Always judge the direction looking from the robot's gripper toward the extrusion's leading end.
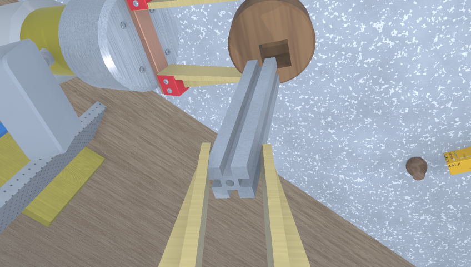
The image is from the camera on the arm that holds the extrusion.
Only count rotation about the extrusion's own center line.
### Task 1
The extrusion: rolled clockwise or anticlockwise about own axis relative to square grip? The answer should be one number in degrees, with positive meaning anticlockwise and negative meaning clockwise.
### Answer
+14
